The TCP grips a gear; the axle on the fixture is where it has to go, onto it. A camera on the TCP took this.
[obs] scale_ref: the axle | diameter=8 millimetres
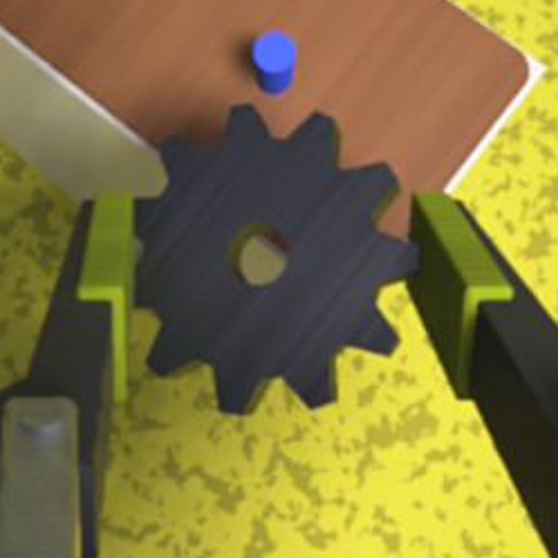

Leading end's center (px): (268, 261)
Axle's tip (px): (274, 52)
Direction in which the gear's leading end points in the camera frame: [0.27, 0.25, 0.93]
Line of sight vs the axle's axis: 14°
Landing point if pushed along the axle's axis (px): (268, 268)
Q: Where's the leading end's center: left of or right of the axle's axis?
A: Left
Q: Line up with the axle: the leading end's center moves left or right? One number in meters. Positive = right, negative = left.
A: 0.0019
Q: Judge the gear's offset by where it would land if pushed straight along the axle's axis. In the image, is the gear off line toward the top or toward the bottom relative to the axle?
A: Toward the bottom
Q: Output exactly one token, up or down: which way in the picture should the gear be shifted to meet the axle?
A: up
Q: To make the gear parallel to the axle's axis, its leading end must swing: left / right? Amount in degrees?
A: Left, 10°
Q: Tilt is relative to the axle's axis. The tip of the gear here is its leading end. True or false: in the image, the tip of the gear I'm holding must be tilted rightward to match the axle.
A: False
